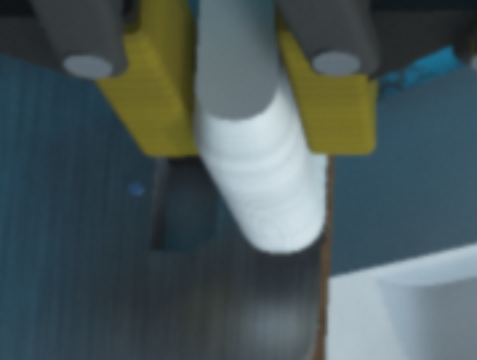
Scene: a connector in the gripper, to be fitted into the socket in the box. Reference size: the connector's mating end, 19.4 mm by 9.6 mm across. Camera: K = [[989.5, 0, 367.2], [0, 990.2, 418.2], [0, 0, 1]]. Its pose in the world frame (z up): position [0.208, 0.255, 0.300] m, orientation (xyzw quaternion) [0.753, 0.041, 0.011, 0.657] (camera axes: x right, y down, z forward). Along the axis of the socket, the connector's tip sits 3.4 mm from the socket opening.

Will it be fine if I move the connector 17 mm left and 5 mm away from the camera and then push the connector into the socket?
Not yet. Swing the connector's tail end 7° right, pivoting on its tip. Then make that move, and push it straight in.

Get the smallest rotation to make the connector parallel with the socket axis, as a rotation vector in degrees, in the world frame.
[0, 0, -8]

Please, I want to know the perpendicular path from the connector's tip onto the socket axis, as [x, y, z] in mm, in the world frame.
[-17.9, 0.0, -1.8]

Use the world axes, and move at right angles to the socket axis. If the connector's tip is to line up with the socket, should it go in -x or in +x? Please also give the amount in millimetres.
18 mm -x

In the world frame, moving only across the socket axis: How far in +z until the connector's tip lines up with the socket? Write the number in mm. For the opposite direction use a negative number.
-2

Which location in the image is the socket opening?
(186, 192)

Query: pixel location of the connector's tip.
(297, 202)

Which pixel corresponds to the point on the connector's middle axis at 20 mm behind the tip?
(278, 150)

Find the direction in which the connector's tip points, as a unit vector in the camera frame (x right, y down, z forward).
[0.06, 0.15, 0.99]

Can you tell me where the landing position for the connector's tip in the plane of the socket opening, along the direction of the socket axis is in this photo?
(297, 209)
